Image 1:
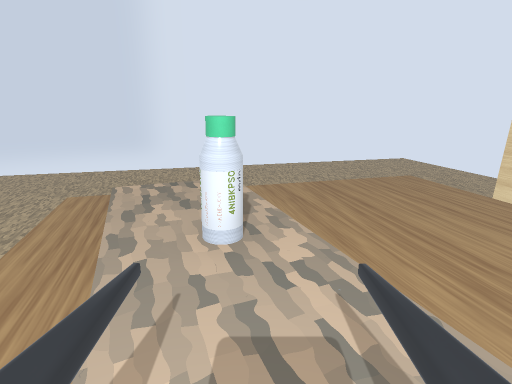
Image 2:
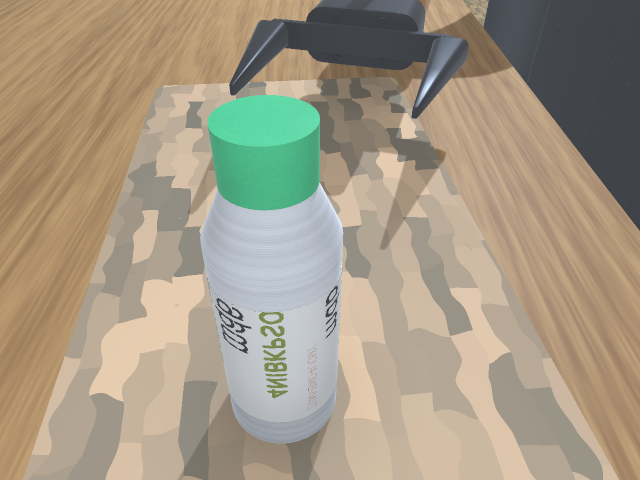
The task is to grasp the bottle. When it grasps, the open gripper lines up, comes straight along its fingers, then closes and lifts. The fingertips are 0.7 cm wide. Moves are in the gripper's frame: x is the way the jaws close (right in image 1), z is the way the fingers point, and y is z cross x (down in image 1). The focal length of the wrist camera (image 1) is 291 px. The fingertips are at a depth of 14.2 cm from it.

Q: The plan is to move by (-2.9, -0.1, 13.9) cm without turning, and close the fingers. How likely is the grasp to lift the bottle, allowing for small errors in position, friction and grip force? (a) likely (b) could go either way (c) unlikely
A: c

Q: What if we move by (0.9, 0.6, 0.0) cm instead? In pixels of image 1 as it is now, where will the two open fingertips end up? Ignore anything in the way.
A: (159, 279) and (374, 279)

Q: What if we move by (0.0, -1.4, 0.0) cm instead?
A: (137, 241) and (361, 242)

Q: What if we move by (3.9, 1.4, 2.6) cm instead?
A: (226, 265) and (405, 266)

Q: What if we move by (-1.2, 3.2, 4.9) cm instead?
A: (153, 272) and (309, 272)

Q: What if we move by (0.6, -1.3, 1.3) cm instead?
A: (159, 232) and (364, 232)

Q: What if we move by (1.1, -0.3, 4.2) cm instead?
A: (182, 228) and (352, 228)

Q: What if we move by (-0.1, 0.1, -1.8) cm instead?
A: (122, 294) and (370, 294)

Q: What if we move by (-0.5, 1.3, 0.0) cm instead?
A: (133, 292) and (345, 292)
